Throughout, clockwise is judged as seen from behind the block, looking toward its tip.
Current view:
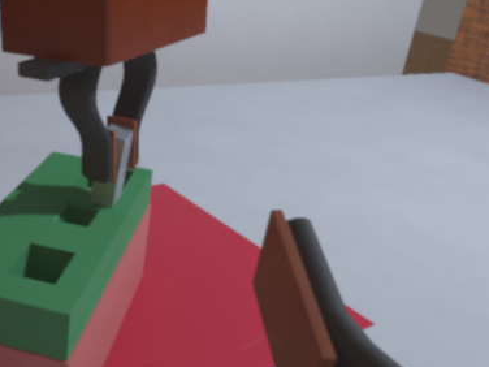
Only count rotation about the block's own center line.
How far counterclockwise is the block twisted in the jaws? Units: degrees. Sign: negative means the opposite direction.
15

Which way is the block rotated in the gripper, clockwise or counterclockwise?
counterclockwise
